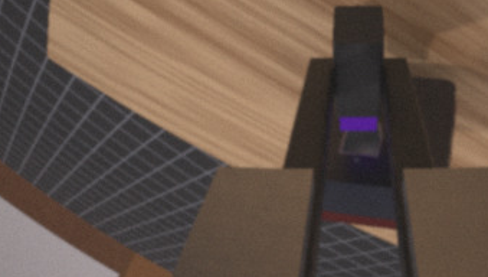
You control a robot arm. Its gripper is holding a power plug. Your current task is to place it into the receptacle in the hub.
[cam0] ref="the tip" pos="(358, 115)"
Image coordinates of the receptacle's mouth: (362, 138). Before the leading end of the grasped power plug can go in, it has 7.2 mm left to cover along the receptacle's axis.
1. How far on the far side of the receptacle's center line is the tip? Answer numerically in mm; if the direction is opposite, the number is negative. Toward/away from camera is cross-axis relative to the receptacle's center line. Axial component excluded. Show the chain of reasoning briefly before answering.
Tip at (358, 115), receptacle at (362, 138)
Gap along the axis ≈ 7.2 mm
Pushed straight in, it lands at (360, 128)
Its miss has a component of 9.5 px to the far side
Scale that way ≈ 2.19 px/mm
Offset = 9.5 / 2.19 = 4.3 mm
Answer: +4.3
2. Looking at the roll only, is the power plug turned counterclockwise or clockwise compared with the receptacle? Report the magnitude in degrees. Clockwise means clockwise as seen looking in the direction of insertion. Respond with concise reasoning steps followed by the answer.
Across its tip, its midline runs from (341, 115) to (375, 115)
Matched to the receptacle, that would run from (341, 113) to (375, 118)
So it's rolled about 12° counterclockwise
Answer: 12 degrees counterclockwise
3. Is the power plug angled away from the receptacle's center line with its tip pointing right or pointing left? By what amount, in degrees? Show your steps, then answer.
Tip at (358, 115)
30 mm back along its center line: (358, 54)
If it were straight, that would be at (347, 53)
The difference has a component of 10.5 px right
At about 3.27 px/mm, that's 10.5 / 3.27 = 3.2 mm
Its tail end leans asin(3.2 / 30) = 6° that way, so its tip points left
Answer: 6 degrees left
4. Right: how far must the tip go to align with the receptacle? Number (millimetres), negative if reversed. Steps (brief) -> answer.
Tip at (358, 115), receptacle at (362, 138)
Gap along the axis ≈ 7.2 mm
Pushed straight in, it lands at (360, 128)
Its miss has a component of 0.4 px left
Scale that way ≈ 2.79 px/mm
Offset = 0.4 / 2.79 = 0.1 mm
Answer: +0.1
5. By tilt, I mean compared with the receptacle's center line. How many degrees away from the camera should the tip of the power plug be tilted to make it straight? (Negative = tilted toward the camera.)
-2°
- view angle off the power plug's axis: 39 degrees
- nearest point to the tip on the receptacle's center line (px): (360, 125)
